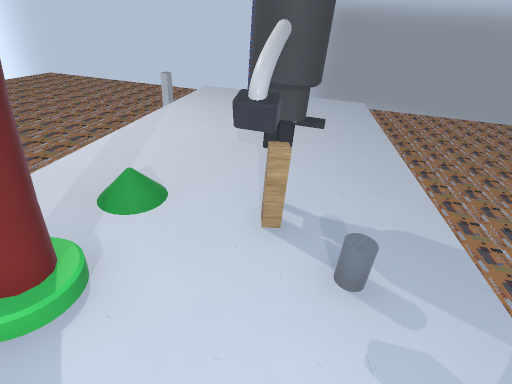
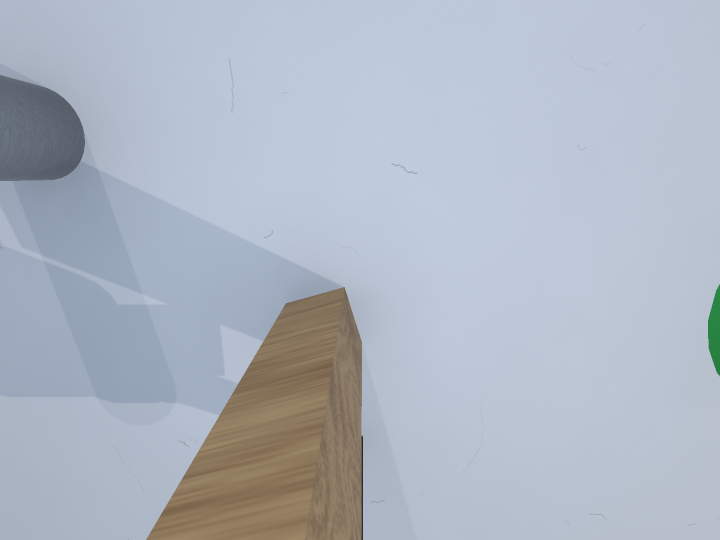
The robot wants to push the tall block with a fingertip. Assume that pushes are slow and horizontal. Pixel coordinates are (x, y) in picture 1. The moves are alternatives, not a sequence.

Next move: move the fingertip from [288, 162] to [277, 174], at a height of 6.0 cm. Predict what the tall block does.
It starts to tip over.

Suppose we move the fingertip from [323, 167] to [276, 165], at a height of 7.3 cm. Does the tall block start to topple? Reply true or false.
true
